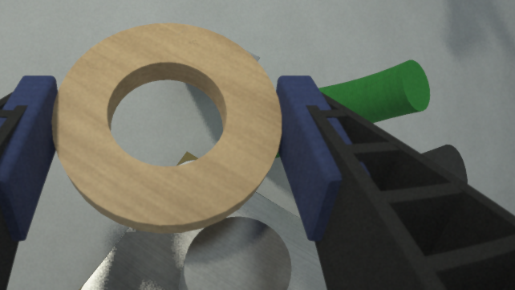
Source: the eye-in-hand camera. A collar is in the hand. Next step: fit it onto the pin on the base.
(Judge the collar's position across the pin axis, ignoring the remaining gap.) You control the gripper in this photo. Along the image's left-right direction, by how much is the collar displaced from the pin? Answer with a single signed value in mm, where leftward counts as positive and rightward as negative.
+22 mm
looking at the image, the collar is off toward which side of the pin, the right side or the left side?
the left side
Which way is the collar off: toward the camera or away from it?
Away from the camera, 24 mm.
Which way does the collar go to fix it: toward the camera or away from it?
Toward the camera, 24 mm.
